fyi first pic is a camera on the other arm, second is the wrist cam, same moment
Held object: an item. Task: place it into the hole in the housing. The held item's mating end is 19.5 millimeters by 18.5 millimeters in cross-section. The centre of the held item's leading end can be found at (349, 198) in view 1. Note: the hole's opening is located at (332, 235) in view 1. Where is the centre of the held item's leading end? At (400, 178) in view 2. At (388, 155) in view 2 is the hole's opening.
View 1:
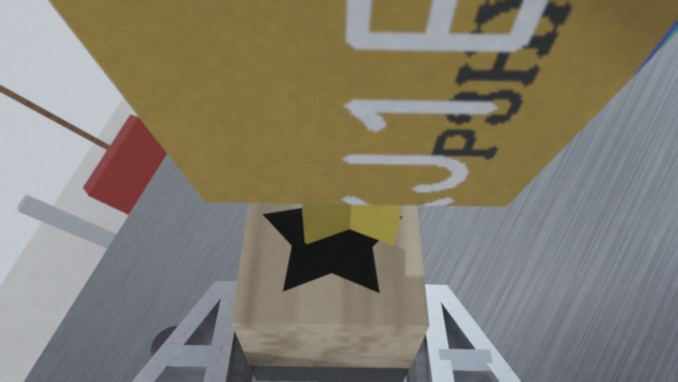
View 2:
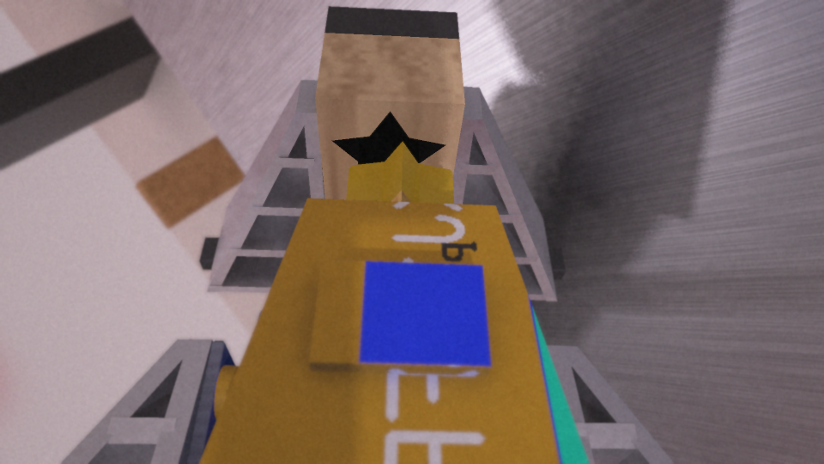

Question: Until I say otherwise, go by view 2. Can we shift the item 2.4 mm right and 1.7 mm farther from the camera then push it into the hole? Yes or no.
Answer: No. That move goes the wrong way. Shift the item 2.4 mm left and 1.7 mm farther from the camera. Then guide it straight in.

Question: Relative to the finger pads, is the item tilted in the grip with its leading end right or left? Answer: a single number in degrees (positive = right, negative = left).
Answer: 1
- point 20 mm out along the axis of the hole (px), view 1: (334, 150)
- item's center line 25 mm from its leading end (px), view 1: (356, 54)
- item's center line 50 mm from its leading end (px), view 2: (394, 439)
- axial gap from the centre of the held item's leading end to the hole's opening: 7.6 mm
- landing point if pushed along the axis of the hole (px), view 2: (400, 150)
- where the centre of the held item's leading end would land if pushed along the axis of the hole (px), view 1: (347, 225)

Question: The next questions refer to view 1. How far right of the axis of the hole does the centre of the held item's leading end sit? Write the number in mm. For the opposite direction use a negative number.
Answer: 2.3

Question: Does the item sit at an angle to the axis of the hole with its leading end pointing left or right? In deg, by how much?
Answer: right, 1 deg
